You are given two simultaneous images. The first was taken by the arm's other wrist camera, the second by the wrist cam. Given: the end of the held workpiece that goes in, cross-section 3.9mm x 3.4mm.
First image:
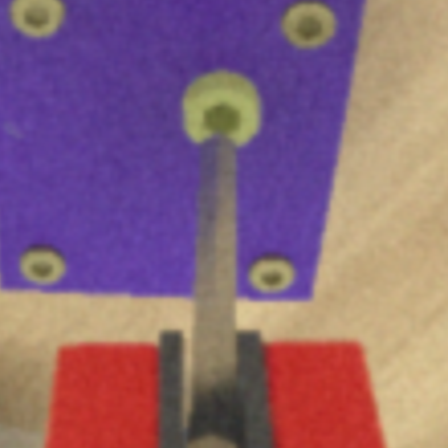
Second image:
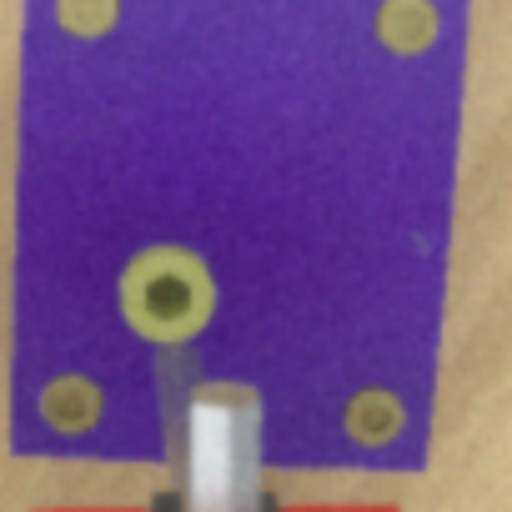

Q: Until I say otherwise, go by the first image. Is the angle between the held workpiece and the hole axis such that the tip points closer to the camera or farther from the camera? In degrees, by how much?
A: Farther, 4°

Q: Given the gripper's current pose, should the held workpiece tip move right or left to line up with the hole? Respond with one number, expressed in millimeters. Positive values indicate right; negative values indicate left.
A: 0.5

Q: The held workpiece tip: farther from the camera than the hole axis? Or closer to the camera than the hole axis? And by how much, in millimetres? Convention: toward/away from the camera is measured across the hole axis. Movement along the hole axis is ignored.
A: Closer, 2.9 mm
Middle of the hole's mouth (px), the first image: (222, 119)
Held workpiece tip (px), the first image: (218, 147)
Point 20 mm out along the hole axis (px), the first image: (229, 259)
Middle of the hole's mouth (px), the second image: (167, 297)
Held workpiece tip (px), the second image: (177, 359)
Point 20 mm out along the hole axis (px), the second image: (170, 373)
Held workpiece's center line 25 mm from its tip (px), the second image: (202, 506)
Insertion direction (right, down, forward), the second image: [0.00, -0.19, 0.98]
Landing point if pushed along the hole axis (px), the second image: (176, 331)
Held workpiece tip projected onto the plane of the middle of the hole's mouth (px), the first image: (215, 97)

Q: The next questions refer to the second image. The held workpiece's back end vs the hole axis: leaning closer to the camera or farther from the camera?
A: Farther

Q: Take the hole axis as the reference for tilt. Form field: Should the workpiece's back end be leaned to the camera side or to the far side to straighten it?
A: The back end should be leaned 4° to the camera side.
